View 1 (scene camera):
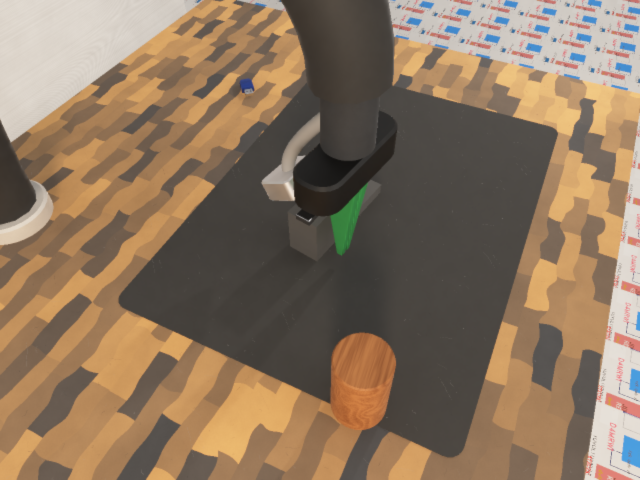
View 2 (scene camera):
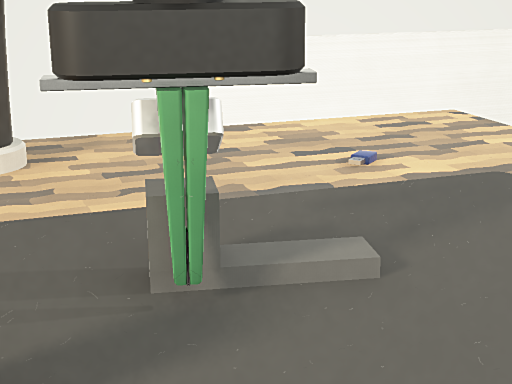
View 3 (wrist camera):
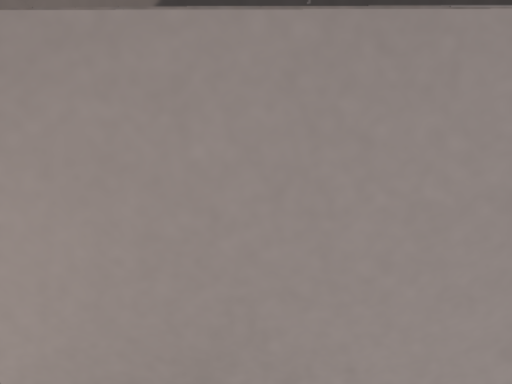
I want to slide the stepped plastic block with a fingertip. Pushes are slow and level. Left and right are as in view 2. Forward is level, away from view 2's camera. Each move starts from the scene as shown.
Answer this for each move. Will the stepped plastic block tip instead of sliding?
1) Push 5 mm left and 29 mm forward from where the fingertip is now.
No.
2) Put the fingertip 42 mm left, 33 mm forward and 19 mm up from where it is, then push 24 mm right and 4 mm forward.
No.
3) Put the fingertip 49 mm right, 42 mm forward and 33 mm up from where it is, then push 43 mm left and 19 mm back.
No.
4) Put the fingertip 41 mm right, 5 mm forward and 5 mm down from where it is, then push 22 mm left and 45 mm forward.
No.
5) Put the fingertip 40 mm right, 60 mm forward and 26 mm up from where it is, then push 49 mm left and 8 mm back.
No.
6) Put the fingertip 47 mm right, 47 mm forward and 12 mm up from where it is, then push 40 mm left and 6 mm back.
No.
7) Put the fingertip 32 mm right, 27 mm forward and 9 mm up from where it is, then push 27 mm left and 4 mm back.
No.
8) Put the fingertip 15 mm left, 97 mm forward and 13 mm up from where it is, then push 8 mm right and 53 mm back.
No.
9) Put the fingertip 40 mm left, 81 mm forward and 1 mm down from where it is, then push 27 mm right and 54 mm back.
No.
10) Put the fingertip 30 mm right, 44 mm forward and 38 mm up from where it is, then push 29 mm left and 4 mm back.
No.
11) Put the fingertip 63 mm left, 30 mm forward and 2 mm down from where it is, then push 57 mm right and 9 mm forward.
No.
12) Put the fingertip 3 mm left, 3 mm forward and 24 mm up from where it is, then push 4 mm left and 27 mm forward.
No.
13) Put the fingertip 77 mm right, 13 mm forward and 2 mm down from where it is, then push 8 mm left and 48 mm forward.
No.
